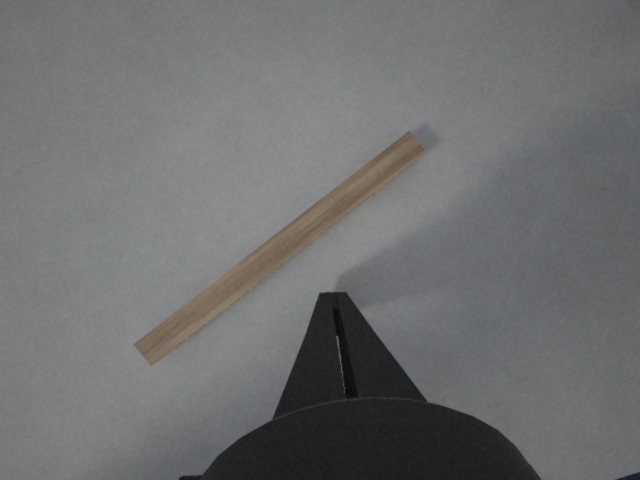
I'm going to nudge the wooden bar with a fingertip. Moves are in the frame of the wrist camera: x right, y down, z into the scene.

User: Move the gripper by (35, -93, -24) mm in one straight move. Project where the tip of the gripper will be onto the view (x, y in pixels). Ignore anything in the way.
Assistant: (404, 135)

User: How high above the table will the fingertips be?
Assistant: 32 mm

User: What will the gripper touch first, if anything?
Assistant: Nothing
